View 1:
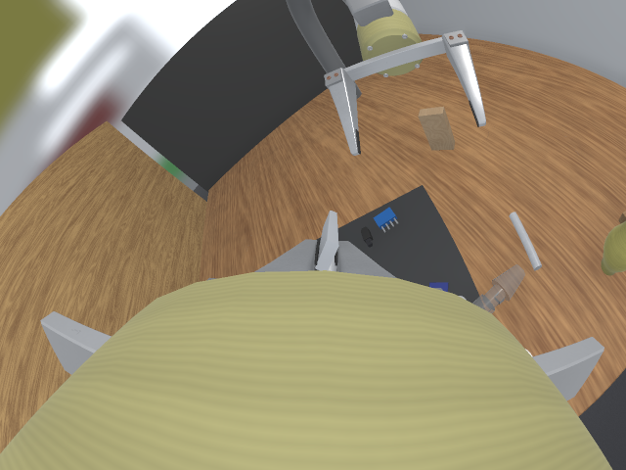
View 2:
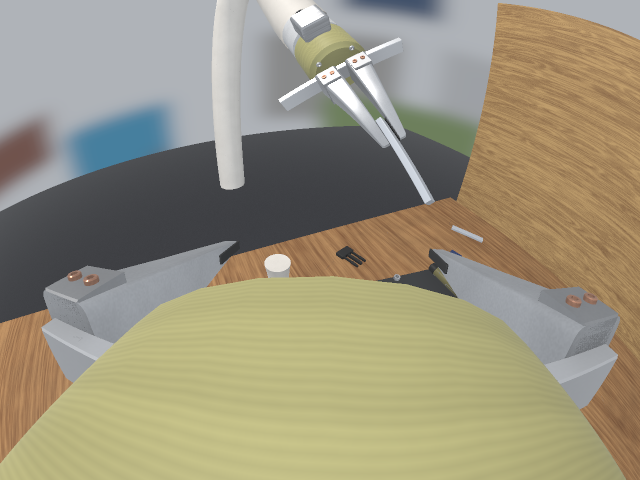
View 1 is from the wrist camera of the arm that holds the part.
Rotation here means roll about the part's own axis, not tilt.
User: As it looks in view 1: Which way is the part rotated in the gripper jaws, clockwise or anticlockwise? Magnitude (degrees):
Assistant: 20° clockwise
